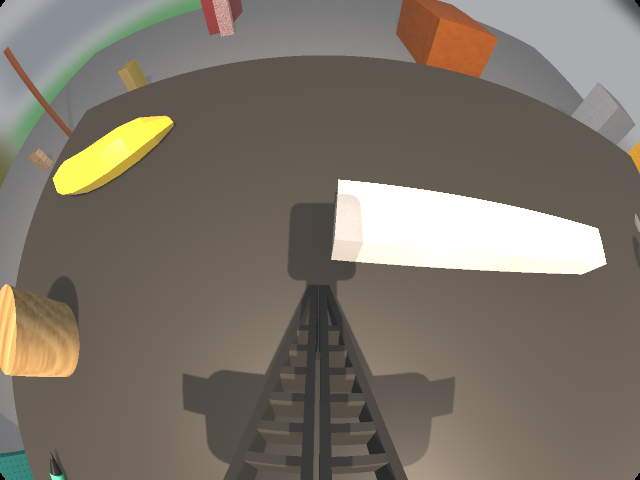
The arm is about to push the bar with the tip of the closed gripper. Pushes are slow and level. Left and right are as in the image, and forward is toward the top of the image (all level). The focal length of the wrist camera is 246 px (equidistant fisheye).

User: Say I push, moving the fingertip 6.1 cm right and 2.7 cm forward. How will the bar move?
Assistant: It slides, and turns clockwise by about 10° (seen from above).

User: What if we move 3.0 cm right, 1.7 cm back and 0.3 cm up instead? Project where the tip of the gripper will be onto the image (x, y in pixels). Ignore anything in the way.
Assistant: (391, 325)

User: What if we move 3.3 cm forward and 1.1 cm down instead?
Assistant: (318, 227)
